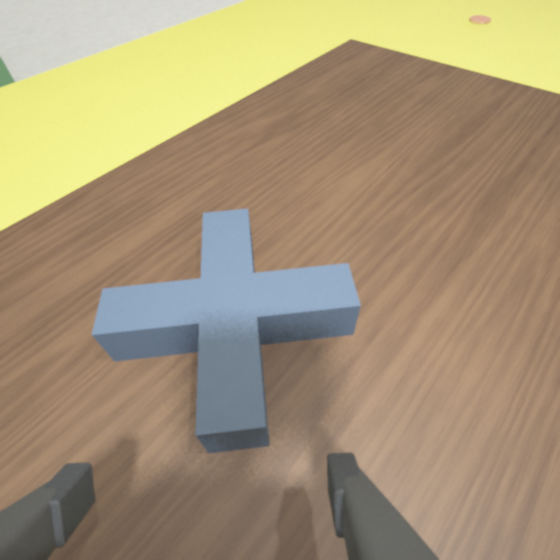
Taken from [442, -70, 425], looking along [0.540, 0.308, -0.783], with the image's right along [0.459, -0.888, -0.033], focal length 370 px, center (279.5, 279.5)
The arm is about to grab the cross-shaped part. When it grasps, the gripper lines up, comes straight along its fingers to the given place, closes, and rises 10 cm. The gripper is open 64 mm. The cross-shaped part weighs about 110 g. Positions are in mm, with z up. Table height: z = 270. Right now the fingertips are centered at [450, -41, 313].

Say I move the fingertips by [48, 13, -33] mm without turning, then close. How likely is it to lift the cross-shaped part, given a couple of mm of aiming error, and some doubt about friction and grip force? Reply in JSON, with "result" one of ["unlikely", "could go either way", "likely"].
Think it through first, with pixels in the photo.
Open fingertips: [186, 367] and [336, 361]
Their height above the table: 10 mm
Way in: clear.
The fingers overlap it by 25 mm from their tips.
Width at the pads: 27 mm
Once gripped, the pads press on it head-on.
Weight: about 110 g
Center of mass: [231, 312]
The pads can hold that.
Answer: {"result": "likely"}
